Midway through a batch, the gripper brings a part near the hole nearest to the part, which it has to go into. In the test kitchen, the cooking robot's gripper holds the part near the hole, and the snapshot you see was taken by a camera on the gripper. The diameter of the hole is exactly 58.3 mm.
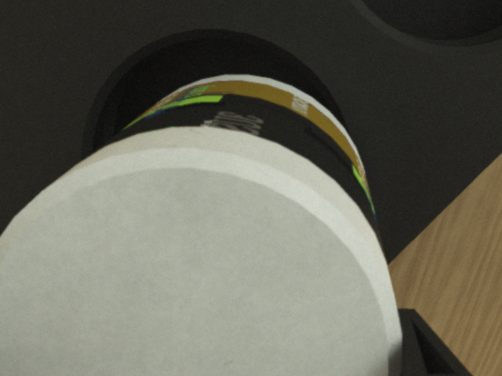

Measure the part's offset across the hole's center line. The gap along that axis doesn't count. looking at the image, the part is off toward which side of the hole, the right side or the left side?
the right side

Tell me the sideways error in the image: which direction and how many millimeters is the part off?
Right, 6.0 mm

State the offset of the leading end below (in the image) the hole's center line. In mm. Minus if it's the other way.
5.8

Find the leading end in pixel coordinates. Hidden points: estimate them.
[244, 199]

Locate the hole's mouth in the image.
[219, 169]

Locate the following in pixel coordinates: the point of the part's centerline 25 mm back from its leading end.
[234, 230]

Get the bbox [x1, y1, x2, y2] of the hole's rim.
[90, 39, 344, 286]

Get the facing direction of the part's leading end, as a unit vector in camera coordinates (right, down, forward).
[-0.07, -0.34, 0.94]

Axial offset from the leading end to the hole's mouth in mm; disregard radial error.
Unclear when looking along the axis: about 0 to 15 mm. A side view would settle it.

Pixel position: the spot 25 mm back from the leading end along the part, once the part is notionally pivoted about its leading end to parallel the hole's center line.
[234, 230]

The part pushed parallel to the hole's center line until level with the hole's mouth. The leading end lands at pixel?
[246, 192]
